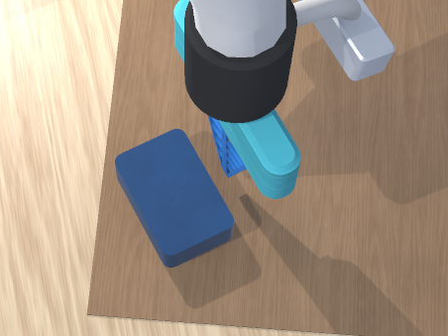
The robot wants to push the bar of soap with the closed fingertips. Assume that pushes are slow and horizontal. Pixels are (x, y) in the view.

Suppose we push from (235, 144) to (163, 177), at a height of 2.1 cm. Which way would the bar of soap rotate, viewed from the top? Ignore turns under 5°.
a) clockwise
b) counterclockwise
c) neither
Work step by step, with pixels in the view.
In the view, it goes mostly left.
The center of mass is at (173, 197).
The push's line passes above the center of mass.
Pushing left, above the center of mass, turns it counterclockwise.
Answer: b
